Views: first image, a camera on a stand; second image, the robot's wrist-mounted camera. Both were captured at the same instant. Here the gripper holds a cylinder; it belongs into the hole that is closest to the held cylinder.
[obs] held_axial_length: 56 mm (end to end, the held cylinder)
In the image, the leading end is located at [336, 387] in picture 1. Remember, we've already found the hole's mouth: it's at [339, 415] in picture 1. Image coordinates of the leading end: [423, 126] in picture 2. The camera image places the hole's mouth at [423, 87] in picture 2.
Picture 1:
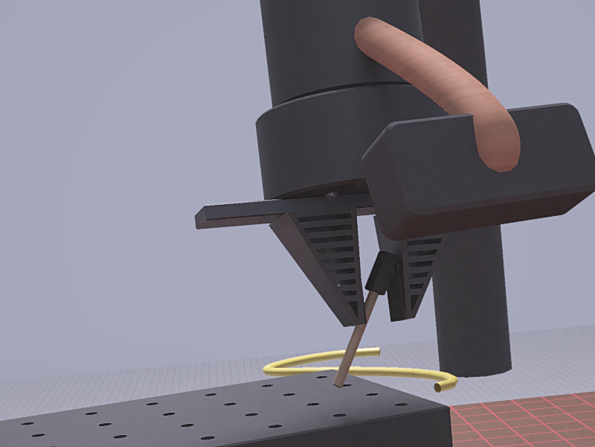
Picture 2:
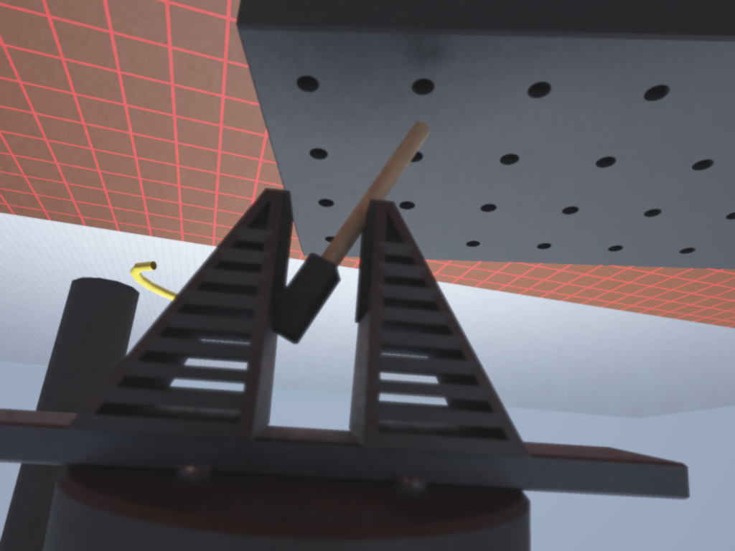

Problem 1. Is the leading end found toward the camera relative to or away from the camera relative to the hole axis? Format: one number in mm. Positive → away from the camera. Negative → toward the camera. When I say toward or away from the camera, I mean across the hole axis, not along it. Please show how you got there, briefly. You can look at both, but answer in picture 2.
Picture 2: leading end at [423, 126], hole at [423, 87]
Picture 1: leading end at [336, 387], hole at [339, 415]
Let g be the gap along the axis, d the offset away from picture 2's camera, and s the offset to the right in picture 2
s ≈ 0.0 mm
In picture 2 it looks 8.4 mm out along the axis: 0.73 g + 0.68 d = 8.4
In picture 1 it looks 10.9 mm out along the axis: 0.98 g + 0.19 d - 0.1 s = 10.9
Solving: g = 11.0 mm, d = 0.5 mm
=> 0.5
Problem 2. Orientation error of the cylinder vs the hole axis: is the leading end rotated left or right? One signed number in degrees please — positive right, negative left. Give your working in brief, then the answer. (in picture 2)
Leading end at [423, 126]
50 mm back along its center line: [298, 306]
If it were straight, that would be at [424, 343]
The difference has a component of 126.3 px left
At about 5.23 px/mm, that's 126.3 / 5.23 = 24.1 mm
Its tail end leans asin(24.1 / 50) = 29° that way, so its leading end points right
=> 29
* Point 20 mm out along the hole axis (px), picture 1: [335, 364]
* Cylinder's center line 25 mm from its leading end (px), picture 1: [360, 327]
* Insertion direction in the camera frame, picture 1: [0.08, 1.00, 0.05]
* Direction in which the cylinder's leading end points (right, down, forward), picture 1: [-0.37, 0.92, -0.14]
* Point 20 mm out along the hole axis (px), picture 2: [423, 158]
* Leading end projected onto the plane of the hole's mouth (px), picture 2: [423, 88]
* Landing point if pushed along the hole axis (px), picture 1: [339, 415]
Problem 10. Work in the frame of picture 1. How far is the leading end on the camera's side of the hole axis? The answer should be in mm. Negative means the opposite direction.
-0.4
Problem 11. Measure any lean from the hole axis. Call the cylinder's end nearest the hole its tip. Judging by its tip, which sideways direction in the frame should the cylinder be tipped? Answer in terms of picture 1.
Right
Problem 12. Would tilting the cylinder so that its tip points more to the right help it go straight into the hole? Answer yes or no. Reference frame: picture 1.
yes
